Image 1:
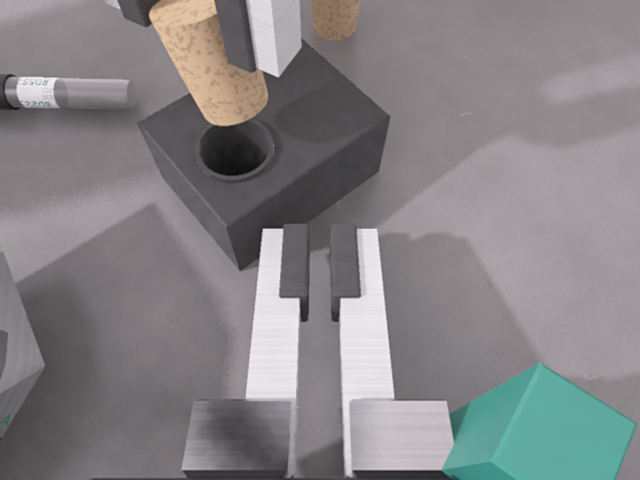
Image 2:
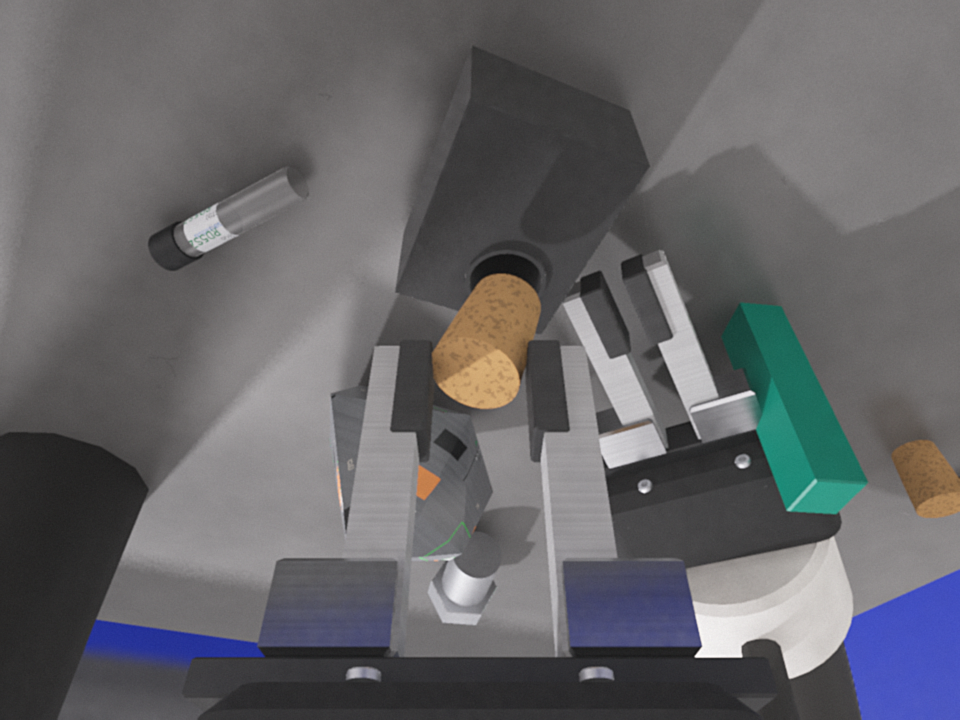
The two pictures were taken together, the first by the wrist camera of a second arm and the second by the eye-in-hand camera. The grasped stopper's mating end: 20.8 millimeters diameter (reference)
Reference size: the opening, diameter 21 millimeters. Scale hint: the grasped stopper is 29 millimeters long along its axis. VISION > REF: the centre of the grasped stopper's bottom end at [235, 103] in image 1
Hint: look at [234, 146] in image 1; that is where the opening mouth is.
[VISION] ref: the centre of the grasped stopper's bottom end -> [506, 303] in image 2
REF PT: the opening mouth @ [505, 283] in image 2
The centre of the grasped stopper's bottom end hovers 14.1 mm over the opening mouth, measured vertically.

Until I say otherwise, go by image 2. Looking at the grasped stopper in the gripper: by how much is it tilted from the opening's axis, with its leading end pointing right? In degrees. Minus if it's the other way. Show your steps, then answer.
Leading end at [506, 303]
20 mm back along its center line: [485, 350]
If it were straight, that would be at [509, 357]
The difference has a component of 23.5 px left
At about 4.07 px/mm, that's 23.5 / 4.07 = 5.8 mm
Its rear end leans asin(5.8 / 20) = 17° that way, so its leading end points right
=> +17
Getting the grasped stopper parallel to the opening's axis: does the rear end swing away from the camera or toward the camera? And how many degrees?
away, 6°
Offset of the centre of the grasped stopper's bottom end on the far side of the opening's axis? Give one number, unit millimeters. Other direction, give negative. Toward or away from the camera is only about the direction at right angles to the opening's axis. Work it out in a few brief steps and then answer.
Image 2: leading end at [506, 303], opening at [505, 283]
Image 1: leading end at [235, 103], opening at [234, 146]
Let g be the gap along the axis, d the offset away from image 2's camera, and s the offset to the right in image 2
s ≈ 0.1 mm
In image 2 it looks 5.4 mm out along the axis: 0.64 g + 0.77 d = 5.4
In image 1 it looks 11.4 mm out along the axis: 0.61 g - 0.61 d - 0.5 s = 11.4
Solving: g = 14.1 mm, d = -4.7 mm
=> -4.7
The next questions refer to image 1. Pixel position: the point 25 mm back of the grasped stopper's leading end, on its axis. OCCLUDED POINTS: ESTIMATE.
[201, 17]
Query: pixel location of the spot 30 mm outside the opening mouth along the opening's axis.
[217, 71]
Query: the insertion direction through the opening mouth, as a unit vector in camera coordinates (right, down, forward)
[-0.02, 0.45, 0.89]
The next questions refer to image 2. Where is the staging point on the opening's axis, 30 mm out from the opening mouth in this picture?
[508, 358]
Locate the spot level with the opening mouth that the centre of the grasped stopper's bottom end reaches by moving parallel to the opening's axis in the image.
[505, 270]
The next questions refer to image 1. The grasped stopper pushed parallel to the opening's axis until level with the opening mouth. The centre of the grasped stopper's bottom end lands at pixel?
[241, 135]
